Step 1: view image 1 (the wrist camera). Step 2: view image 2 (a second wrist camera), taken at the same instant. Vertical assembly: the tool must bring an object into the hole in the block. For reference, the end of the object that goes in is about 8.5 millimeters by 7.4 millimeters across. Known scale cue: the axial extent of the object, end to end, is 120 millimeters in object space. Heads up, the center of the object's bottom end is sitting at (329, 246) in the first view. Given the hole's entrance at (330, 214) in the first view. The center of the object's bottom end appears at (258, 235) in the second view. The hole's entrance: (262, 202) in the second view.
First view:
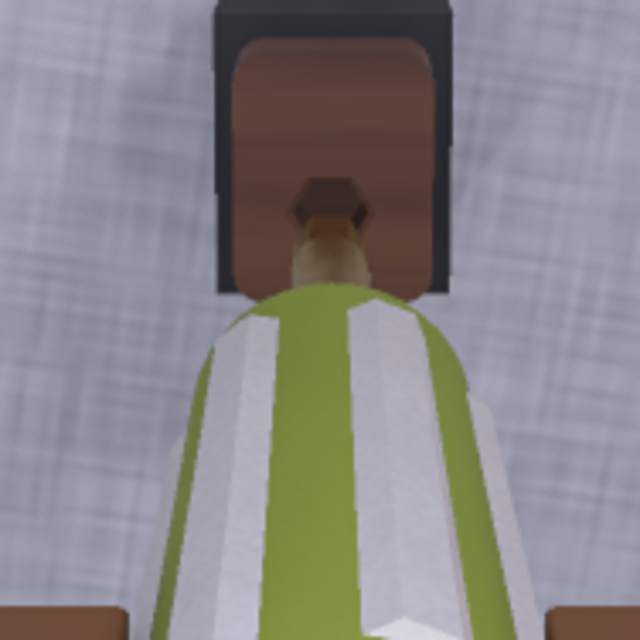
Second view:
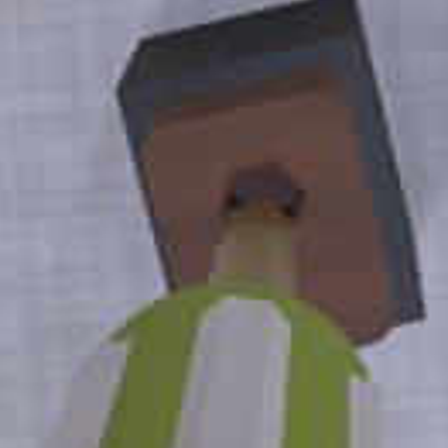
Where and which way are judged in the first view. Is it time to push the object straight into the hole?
Yes. It's lined up and straight, so guide it straight in.
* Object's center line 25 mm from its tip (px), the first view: (330, 316)
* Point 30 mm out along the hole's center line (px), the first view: (329, 290)
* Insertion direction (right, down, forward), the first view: [0.00, -0.21, 0.98]
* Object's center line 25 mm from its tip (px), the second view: (247, 313)
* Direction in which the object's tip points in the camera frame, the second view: [0.01, -0.16, 0.99]
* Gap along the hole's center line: 13.2 mm
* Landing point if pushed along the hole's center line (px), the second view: (263, 201)
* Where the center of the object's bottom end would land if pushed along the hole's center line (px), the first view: (329, 215)
